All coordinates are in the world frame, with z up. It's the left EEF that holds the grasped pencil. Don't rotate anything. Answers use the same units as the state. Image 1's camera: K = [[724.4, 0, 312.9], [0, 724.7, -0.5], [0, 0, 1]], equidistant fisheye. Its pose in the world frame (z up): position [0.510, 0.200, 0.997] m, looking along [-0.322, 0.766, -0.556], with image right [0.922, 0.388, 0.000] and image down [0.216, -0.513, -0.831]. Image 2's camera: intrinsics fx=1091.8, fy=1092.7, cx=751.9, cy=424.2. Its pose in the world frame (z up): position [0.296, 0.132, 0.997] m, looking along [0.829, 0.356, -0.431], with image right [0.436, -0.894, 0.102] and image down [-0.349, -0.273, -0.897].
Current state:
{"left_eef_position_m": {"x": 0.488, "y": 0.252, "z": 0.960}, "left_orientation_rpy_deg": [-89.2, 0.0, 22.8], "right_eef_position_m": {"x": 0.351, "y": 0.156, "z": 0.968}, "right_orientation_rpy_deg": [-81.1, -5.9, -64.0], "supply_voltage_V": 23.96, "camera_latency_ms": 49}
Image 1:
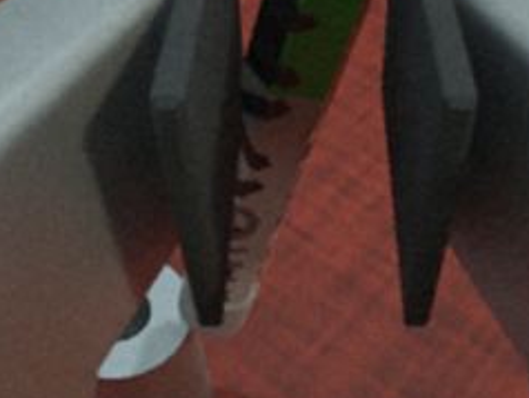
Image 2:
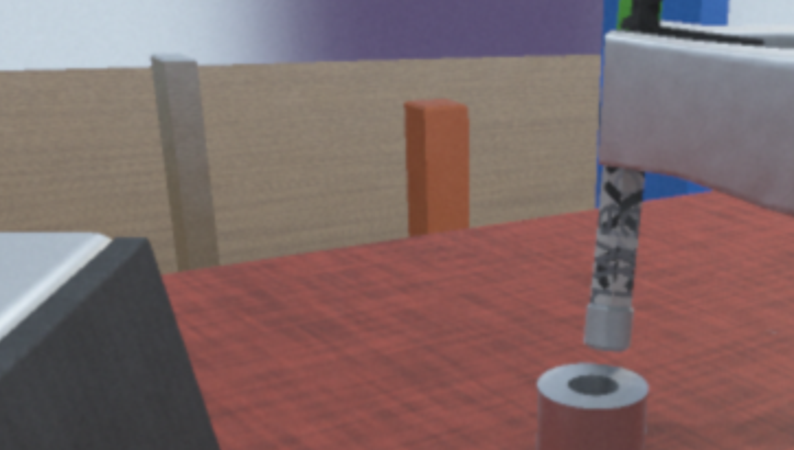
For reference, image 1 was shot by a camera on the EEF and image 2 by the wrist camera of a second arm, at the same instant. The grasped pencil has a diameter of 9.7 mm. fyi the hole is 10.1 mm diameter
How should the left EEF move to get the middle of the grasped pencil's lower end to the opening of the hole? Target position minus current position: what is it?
{"x": -0.013, "y": -0.005, "z": -0.002}
